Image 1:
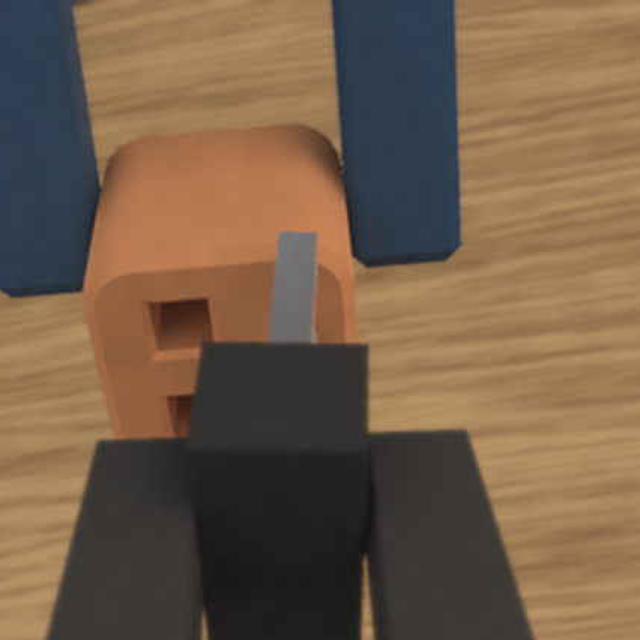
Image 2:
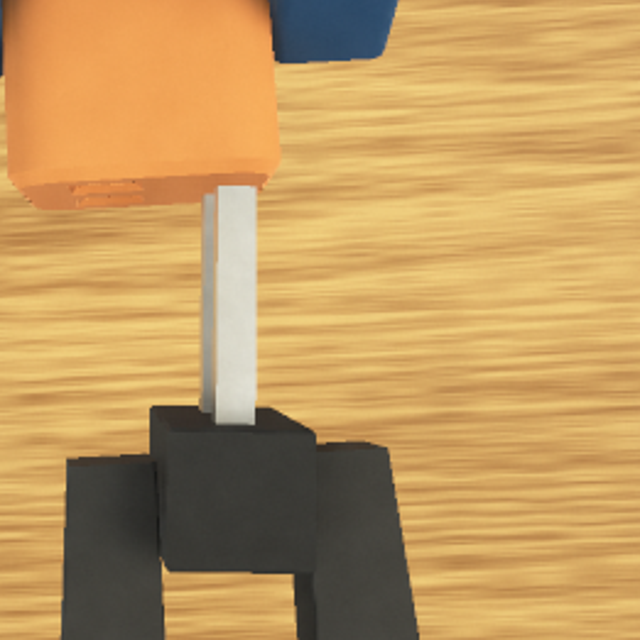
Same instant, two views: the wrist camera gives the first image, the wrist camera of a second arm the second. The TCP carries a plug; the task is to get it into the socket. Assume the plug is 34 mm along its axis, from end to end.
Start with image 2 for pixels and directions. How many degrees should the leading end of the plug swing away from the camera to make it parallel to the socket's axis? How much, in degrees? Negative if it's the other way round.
2.3

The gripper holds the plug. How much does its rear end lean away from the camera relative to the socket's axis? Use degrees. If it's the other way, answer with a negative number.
2.3

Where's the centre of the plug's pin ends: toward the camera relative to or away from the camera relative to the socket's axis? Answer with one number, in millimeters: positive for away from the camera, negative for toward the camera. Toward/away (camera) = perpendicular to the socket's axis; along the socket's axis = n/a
-9.3

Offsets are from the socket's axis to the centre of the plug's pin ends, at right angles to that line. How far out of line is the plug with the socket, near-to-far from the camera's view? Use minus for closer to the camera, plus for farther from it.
-9.3 mm

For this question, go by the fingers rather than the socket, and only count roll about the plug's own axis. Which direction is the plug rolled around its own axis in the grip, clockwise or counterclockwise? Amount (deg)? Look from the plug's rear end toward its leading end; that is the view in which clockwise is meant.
0.1° counterclockwise

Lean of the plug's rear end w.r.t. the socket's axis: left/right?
left

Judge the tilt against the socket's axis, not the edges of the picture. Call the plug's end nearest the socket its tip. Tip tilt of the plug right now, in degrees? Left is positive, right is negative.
-4.3°

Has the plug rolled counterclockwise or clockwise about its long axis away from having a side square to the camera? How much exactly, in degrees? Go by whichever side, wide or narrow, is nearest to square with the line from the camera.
6.7° clockwise

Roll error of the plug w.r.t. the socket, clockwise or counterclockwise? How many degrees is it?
3.8° clockwise
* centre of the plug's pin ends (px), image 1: [299, 299]
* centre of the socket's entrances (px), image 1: [189, 376]
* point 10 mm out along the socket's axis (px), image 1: [186, 439]
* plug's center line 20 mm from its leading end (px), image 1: [289, 440]
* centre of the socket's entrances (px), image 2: [108, 194]
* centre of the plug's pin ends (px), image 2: [227, 191]
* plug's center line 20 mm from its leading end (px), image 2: [225, 398]
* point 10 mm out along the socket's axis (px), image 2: [112, 290]
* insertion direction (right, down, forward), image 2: [-0.05, -0.98, 0.21]
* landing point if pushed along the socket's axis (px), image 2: [226, 177]
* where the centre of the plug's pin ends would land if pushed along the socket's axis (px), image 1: [298, 290]
